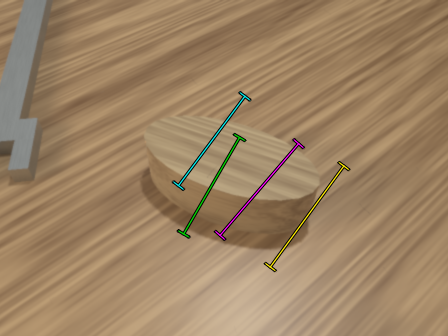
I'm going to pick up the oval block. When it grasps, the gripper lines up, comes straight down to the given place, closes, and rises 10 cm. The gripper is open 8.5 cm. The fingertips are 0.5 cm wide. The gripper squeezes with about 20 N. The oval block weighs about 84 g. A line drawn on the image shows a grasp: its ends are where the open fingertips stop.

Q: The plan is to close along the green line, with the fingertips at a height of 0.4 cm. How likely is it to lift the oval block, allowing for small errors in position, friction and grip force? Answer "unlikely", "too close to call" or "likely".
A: likely
